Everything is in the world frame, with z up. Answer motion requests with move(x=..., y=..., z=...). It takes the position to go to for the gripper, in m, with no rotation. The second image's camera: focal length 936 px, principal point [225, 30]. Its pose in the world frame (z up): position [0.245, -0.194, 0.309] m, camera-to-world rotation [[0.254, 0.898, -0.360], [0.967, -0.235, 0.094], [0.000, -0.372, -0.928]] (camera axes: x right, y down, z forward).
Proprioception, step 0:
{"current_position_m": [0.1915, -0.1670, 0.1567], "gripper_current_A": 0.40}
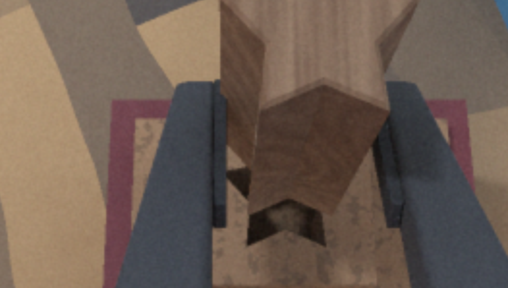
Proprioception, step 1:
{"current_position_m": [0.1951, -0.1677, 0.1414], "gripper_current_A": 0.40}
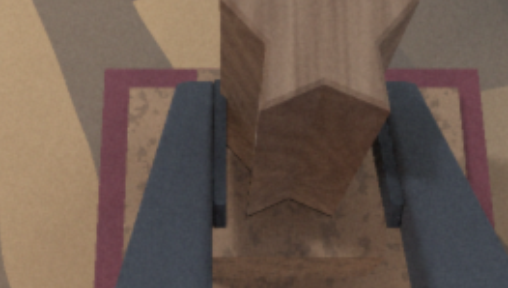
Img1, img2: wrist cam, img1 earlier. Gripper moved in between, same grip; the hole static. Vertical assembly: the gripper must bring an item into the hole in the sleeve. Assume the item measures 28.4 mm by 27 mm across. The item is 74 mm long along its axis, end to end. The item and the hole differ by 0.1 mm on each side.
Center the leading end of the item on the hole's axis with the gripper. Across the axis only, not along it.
move(x=0.1951, y=-0.1677, z=0.1414)

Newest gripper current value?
0.40 A

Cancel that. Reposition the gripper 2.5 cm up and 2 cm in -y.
move(x=0.1951, y=-0.1877, z=0.1664)

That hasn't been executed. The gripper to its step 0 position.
move(x=0.1915, y=-0.1670, z=0.1567)
